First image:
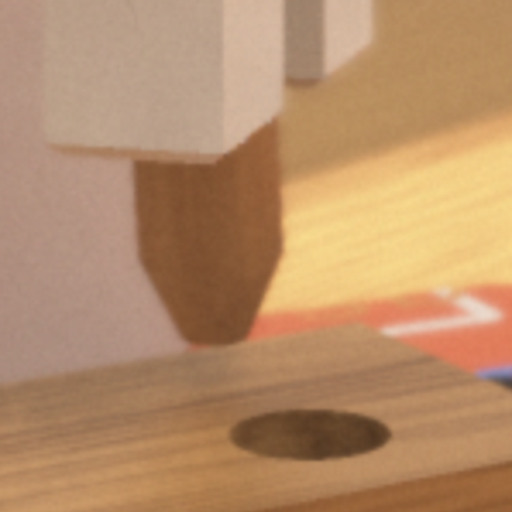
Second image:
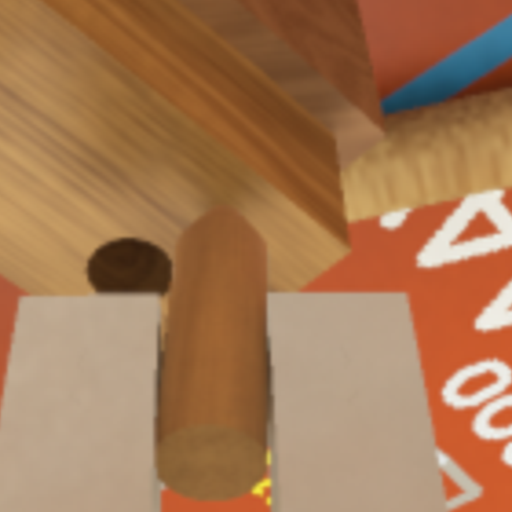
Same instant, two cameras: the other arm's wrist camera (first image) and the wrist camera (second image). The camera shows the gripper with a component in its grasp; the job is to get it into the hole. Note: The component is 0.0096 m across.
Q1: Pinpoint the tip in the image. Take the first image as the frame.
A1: (215, 336)
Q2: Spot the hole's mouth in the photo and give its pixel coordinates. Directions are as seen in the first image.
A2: (309, 434)
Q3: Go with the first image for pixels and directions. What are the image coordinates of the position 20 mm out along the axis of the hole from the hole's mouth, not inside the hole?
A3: (304, 121)
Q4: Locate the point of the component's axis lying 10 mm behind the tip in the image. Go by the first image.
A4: (207, 190)
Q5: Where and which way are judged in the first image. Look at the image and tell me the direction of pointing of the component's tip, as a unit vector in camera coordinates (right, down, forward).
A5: [0.08, 0.96, 0.27]
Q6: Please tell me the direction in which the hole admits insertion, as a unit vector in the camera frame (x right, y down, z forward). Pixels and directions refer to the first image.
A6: [0.05, 0.97, 0.25]
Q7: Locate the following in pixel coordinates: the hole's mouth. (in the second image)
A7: (130, 272)
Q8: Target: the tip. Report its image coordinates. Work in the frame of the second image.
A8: (223, 222)
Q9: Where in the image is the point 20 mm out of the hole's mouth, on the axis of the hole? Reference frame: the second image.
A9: (117, 400)
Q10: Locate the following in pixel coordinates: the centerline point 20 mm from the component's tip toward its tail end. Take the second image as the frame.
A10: (216, 349)
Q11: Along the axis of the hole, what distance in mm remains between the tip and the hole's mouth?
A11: 2.7 mm
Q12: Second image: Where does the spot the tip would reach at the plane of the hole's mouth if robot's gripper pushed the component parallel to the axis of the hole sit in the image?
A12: (223, 207)
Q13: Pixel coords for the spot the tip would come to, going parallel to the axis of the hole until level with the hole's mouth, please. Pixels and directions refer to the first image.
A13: (216, 374)
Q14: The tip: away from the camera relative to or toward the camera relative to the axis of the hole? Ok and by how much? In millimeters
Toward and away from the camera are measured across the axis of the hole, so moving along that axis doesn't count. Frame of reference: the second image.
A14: Toward, 9.9 mm
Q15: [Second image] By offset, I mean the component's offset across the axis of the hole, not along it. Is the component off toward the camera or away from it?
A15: toward
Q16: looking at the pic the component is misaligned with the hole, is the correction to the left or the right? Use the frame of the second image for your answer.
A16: to the left
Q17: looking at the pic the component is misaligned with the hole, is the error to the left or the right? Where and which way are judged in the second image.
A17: to the right
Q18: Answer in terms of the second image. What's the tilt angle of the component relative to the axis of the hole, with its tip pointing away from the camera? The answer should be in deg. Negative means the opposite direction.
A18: 1
